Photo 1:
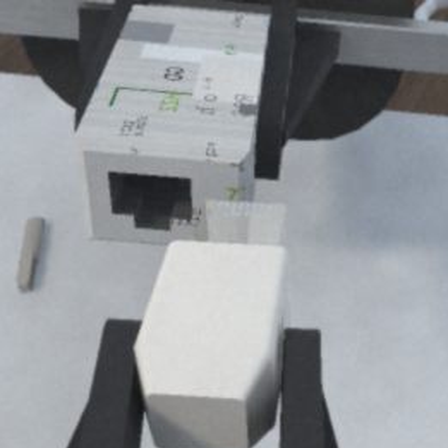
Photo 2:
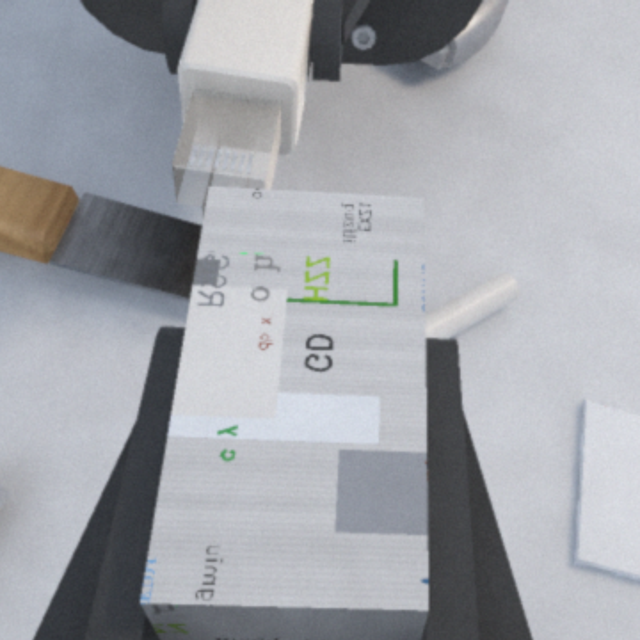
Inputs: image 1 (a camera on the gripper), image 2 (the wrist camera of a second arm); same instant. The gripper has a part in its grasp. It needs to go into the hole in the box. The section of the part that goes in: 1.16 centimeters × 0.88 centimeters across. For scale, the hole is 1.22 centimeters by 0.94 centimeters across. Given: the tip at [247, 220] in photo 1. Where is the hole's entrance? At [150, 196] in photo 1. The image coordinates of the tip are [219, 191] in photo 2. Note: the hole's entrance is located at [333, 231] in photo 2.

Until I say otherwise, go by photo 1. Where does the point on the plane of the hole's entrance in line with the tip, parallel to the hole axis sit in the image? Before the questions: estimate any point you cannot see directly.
[249, 201]
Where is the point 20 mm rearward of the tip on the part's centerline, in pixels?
[226, 306]
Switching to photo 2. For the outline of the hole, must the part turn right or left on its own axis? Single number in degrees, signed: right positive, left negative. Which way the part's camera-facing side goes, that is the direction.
-4
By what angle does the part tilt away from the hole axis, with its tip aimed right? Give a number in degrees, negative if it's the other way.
-3
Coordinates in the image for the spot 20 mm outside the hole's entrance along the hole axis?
[340, 124]
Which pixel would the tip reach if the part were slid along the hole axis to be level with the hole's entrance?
[215, 222]
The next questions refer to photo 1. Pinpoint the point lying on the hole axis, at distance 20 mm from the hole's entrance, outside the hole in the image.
[127, 276]
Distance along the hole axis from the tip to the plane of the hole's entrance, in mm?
5 mm
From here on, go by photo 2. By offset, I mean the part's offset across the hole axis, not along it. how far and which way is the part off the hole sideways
15 mm left
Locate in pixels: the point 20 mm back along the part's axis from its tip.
[244, 90]
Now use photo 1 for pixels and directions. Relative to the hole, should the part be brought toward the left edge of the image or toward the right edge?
It should be brought toward the left edge.
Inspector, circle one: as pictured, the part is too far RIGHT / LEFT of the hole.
Right
